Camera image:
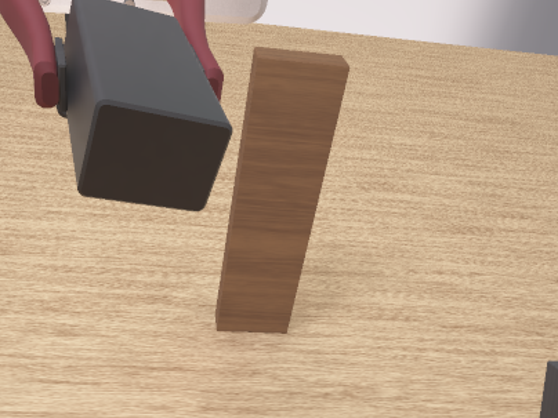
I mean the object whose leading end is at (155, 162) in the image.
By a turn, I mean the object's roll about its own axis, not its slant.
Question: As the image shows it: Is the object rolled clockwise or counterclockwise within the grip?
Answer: clockwise

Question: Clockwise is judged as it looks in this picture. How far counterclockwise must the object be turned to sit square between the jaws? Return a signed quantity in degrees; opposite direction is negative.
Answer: 10.5

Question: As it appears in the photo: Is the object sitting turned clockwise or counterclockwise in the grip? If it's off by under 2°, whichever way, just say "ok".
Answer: clockwise
